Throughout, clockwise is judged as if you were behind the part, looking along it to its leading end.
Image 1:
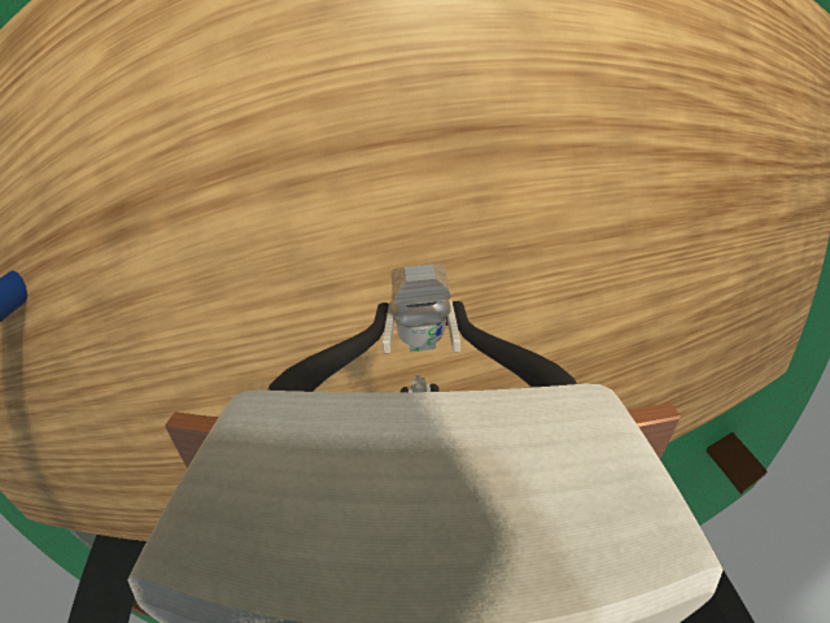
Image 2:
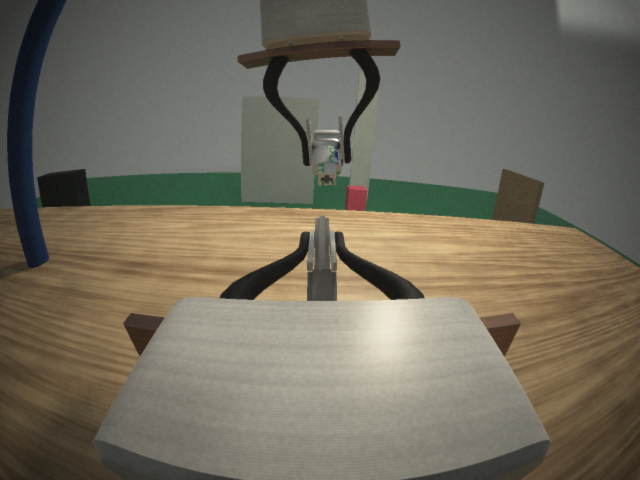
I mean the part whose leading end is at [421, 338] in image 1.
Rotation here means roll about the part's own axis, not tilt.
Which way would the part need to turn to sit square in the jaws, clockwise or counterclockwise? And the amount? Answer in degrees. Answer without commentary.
6° clockwise
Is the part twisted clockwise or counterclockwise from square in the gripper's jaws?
Counterclockwise
